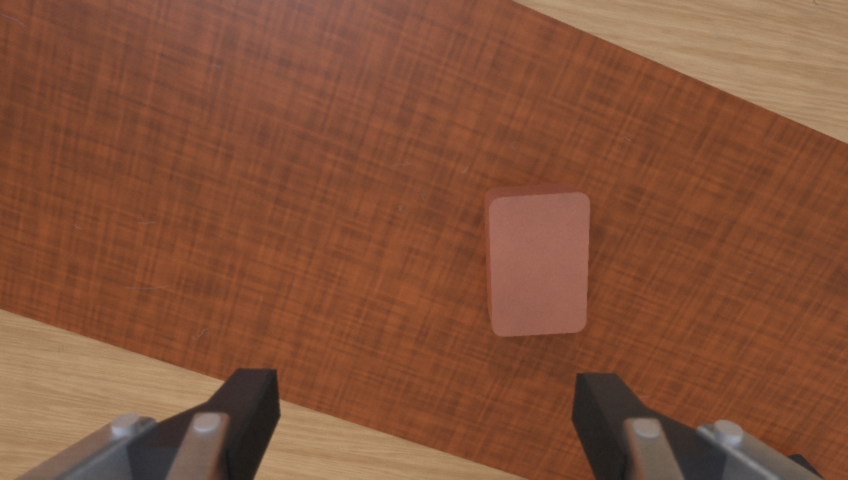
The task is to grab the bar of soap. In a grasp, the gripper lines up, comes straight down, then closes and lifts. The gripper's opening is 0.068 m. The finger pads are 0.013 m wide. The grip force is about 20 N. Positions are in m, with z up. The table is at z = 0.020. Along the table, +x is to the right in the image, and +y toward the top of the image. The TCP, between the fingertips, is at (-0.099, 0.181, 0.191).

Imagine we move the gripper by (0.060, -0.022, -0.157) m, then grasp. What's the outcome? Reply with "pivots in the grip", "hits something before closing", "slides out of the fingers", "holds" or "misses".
holds
